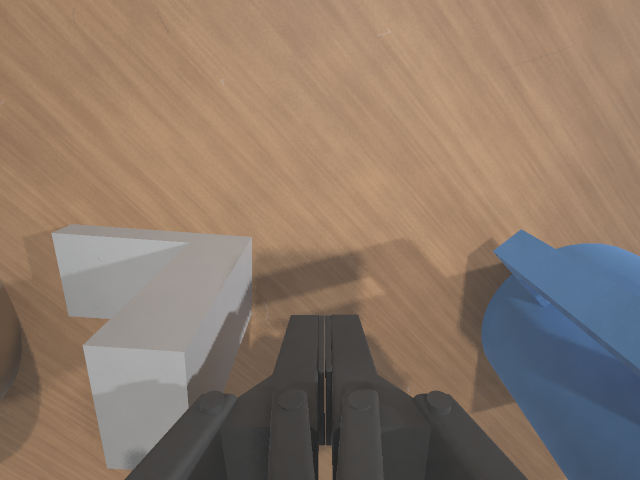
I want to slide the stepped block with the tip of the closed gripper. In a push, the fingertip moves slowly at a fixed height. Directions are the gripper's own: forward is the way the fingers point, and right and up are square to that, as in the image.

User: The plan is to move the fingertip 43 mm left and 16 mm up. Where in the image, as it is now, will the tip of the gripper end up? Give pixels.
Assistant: [173, 300]

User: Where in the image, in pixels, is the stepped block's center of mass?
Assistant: [177, 308]

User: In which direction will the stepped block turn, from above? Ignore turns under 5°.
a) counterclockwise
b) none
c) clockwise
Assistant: a
